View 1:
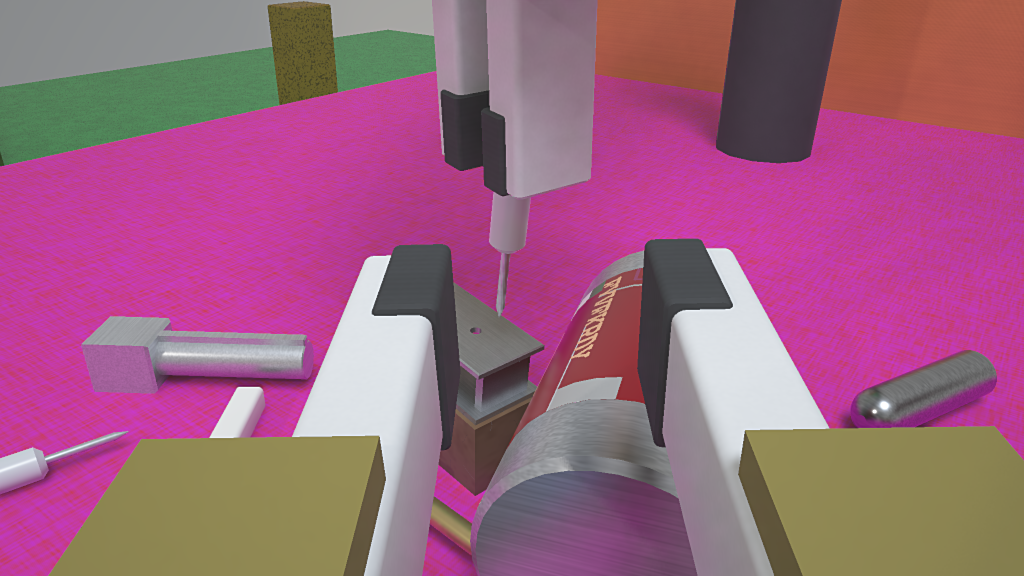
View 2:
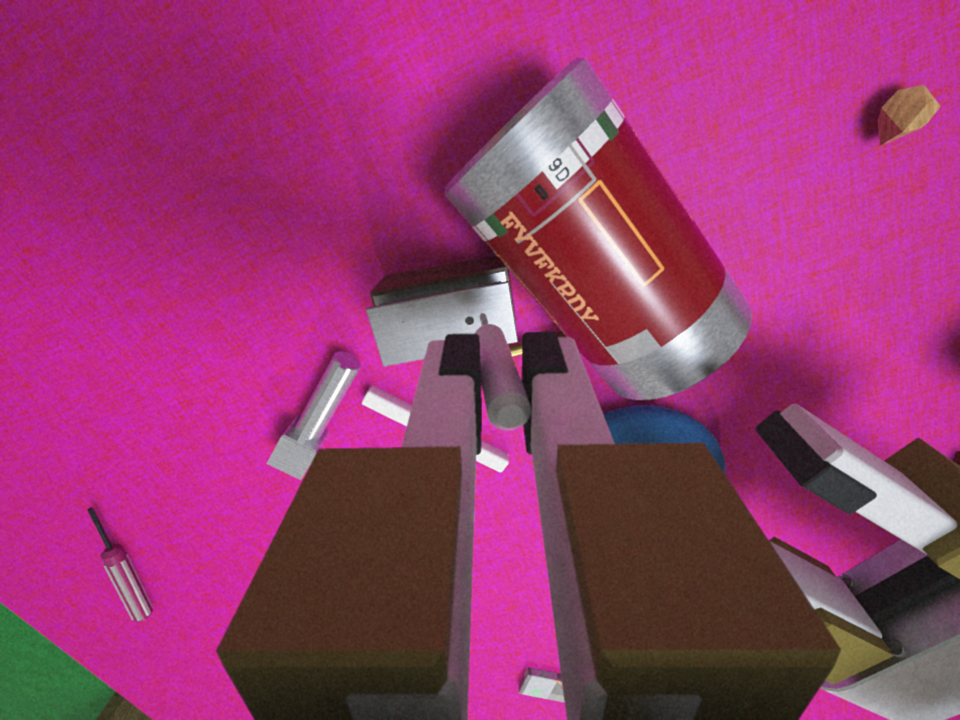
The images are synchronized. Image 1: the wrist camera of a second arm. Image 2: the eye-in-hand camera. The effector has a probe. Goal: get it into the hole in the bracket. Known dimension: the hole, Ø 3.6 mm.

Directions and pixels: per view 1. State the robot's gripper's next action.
Tilt the probe's rear end 2° away from the camera, pivoting on its tip. Move the probe 6.6 mm left and 1.2 mm away from the camera. Then push it straight in.
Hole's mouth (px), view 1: [475, 330]
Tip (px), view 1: [499, 317]
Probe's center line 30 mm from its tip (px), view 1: [508, 227]
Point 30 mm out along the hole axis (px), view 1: [481, 241]
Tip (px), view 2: [481, 313]
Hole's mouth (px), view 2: [469, 320]
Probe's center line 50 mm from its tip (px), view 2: [498, 372]
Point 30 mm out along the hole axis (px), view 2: [471, 351]
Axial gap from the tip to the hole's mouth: 6.1 mm
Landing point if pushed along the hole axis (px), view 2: [481, 308]
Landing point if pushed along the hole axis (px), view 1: [497, 334]
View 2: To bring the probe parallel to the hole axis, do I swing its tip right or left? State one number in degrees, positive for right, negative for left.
2
